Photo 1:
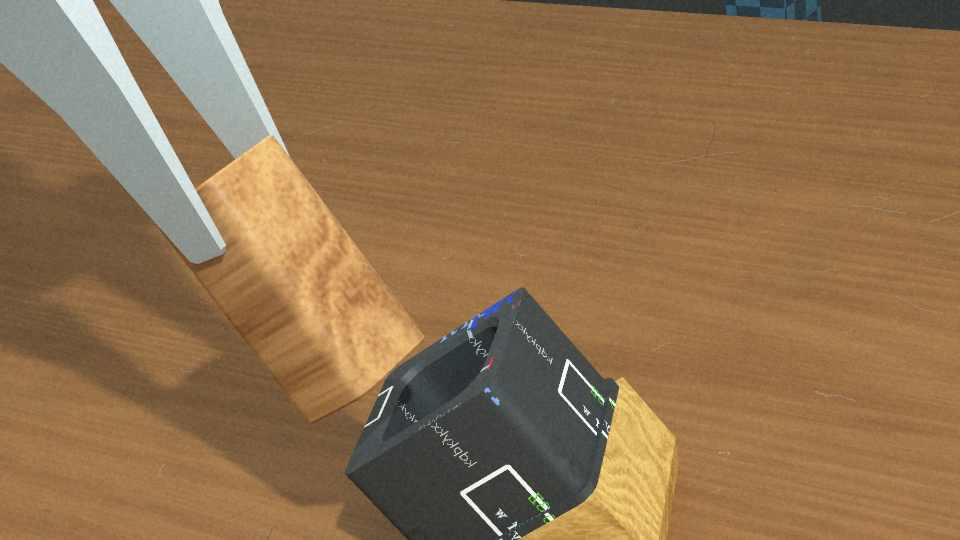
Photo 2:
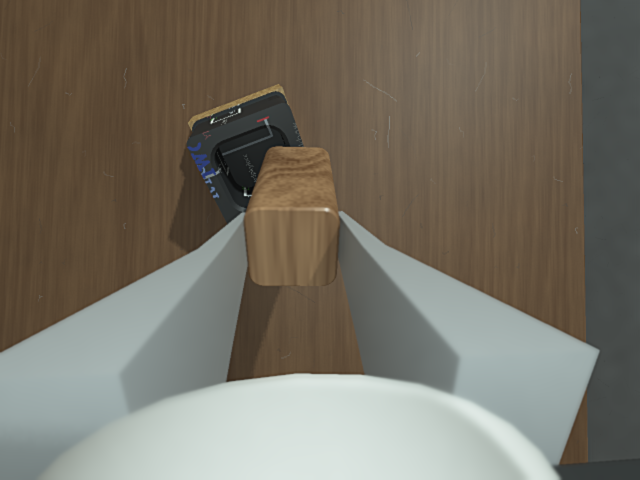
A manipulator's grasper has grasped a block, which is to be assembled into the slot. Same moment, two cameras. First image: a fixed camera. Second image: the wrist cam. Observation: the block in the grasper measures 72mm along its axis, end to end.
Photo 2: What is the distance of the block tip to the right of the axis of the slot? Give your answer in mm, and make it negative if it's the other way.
20
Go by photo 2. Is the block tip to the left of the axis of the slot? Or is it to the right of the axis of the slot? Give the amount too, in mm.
Right, 20 mm
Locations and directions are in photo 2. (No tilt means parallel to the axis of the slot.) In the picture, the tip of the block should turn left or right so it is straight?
left
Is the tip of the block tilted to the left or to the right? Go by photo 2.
The tip is tilted to the right.
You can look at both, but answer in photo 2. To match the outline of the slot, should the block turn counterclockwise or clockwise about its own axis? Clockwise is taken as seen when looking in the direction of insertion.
Counterclockwise
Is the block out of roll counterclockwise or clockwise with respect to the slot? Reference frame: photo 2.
Clockwise
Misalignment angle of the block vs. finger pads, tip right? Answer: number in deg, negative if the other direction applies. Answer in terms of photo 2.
3
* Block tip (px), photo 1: [367, 381]
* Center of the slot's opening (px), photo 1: [436, 378]
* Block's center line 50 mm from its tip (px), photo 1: [260, 240]
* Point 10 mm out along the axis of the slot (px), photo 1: [414, 354]
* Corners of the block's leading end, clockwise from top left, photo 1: [305, 427], [368, 369], [429, 335], [367, 395]
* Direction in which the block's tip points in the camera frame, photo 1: [0.59, 0.80, 0.12]
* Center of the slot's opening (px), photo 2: [257, 171]
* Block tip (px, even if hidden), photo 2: [297, 177]
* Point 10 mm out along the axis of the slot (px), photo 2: [258, 176]
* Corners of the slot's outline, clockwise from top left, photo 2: [207, 150], [278, 123], [302, 189], [239, 214]
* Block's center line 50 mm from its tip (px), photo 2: [294, 221]
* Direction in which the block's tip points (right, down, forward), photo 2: [-0.03, -0.51, 0.86]
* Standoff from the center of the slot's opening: 17 mm
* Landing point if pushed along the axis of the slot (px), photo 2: [293, 168]
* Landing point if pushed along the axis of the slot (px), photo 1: [406, 424]
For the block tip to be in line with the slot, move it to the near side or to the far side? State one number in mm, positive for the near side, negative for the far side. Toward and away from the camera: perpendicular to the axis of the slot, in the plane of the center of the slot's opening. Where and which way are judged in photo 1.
-13
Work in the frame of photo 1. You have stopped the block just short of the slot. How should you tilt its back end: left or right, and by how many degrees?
Left, 5°
